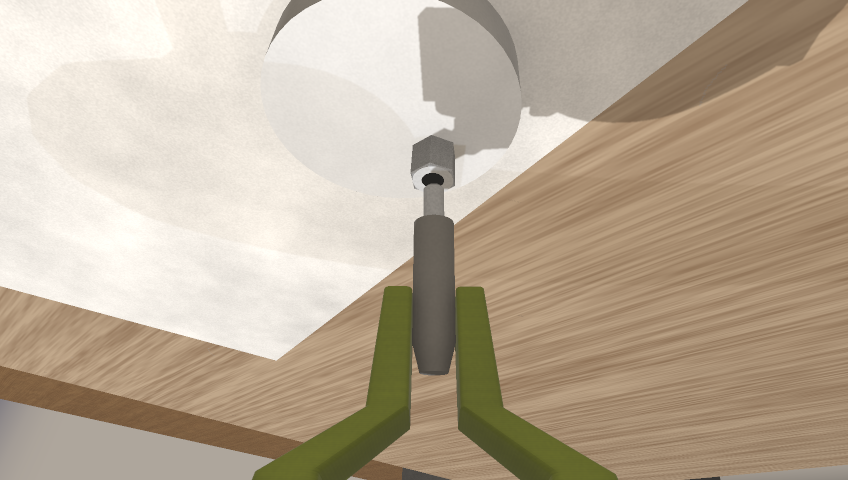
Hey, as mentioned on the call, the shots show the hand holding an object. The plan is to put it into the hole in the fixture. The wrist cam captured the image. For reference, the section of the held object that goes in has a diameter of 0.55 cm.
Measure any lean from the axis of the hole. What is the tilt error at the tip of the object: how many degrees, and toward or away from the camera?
11° toward the camera
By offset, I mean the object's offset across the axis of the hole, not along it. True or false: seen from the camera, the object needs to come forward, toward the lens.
False
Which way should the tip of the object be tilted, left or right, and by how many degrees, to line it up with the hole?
Right, 2 degrees
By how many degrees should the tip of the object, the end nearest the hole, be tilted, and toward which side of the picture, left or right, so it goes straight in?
2° to the right
